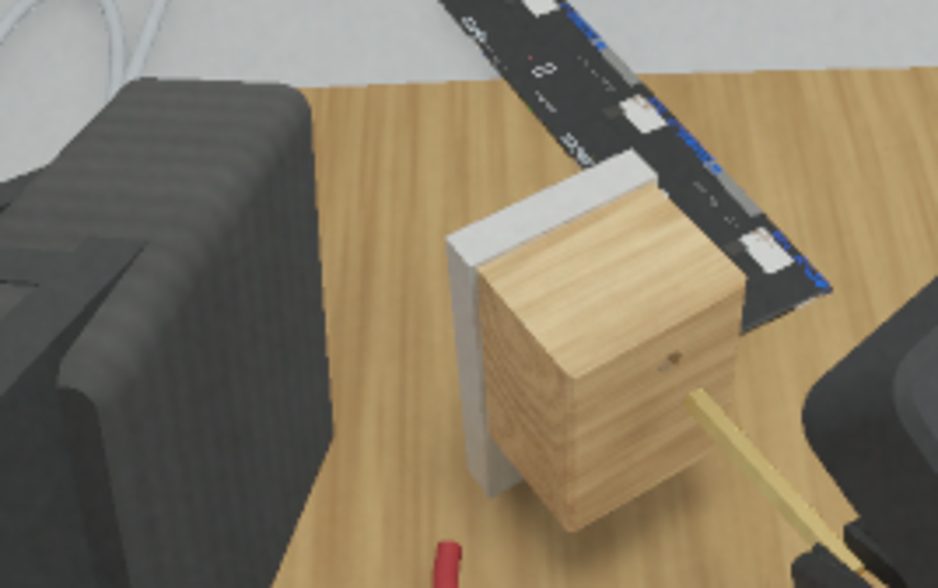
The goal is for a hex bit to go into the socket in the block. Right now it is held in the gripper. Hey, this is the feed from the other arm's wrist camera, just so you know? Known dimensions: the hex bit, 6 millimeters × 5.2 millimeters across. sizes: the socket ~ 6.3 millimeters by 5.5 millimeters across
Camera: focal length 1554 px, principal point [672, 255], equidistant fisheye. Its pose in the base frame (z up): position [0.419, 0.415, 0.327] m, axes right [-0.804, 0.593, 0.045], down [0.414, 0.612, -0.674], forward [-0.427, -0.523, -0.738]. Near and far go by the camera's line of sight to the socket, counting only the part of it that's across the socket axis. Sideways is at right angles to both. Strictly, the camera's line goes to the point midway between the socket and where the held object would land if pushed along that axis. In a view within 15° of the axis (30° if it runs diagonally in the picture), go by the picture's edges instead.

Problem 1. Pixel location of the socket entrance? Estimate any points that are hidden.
[669, 362]

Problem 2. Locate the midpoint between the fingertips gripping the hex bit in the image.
[830, 545]

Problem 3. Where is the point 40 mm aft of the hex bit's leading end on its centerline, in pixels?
[814, 531]

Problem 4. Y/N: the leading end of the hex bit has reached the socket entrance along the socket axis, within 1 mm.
no

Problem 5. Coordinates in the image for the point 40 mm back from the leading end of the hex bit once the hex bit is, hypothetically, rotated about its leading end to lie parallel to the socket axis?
[814, 529]

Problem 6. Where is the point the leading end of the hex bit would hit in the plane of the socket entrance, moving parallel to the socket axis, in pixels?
[669, 371]

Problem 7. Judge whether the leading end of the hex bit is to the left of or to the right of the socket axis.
left

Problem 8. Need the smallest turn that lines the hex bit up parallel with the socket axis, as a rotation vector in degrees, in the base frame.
[1, 0, 0]

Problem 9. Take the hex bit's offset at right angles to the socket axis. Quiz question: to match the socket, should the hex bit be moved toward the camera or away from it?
Toward it

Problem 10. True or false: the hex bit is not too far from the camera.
False

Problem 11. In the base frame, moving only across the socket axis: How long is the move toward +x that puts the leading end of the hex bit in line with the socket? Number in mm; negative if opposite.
0.1

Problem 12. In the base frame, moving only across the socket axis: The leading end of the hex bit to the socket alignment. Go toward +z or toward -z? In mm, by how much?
+z, 3.1 mm

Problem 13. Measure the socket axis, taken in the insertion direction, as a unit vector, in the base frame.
[0.00, -1.00, 0.00]

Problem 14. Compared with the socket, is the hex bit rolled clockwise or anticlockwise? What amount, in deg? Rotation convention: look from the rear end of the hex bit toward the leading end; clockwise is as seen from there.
Can't tell exactly from this view: probably between 49° clockwise and 7° anticlockwise. A closer look or another angle would help.
